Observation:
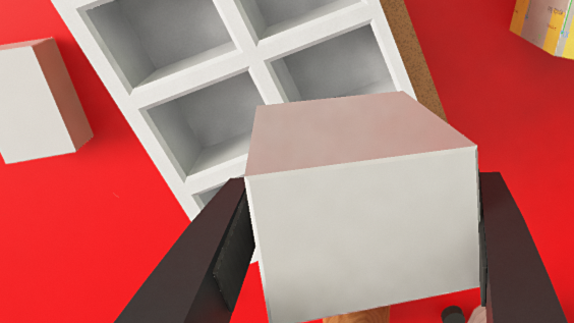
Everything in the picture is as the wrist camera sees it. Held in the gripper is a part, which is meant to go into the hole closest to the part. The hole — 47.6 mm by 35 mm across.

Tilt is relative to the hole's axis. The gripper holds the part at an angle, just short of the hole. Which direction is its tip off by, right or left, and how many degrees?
Left, 5 degrees
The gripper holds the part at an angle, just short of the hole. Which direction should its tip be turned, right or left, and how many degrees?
Right, 5 degrees
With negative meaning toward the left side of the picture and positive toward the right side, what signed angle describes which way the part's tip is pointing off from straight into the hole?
-5°
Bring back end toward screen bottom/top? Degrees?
Toward screen bottom, 6°
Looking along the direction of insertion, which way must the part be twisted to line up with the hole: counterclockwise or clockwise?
counterclockwise
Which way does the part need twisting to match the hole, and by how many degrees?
Counterclockwise, 17°
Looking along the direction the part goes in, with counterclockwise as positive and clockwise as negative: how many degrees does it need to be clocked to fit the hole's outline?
17°
